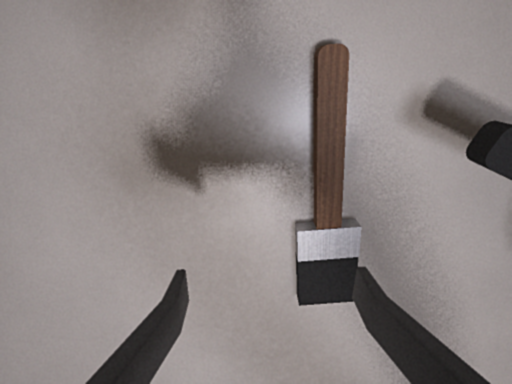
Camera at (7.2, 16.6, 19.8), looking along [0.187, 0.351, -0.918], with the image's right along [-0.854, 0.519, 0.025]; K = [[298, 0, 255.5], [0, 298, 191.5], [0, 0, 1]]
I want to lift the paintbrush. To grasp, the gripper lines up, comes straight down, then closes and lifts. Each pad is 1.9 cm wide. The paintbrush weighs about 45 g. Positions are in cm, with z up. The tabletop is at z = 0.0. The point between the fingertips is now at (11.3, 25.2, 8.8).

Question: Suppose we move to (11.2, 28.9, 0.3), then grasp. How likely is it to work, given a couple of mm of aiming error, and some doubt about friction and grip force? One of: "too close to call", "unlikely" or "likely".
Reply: unlikely

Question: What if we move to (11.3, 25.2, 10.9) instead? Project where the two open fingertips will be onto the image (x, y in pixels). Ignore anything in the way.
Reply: (177, 323) and (371, 319)

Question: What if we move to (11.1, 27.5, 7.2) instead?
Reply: (221, 292) and (364, 289)

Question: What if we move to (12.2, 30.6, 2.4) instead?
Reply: (238, 280) and (344, 278)

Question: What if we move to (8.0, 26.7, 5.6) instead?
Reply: (262, 238) and (400, 237)

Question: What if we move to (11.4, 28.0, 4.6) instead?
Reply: (225, 271) and (348, 269)

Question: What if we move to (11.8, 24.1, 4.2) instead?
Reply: (184, 223) and (314, 221)

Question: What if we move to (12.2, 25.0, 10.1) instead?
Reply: (160, 312) and (342, 309)

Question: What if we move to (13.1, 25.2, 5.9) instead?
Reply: (171, 264) and (309, 262)
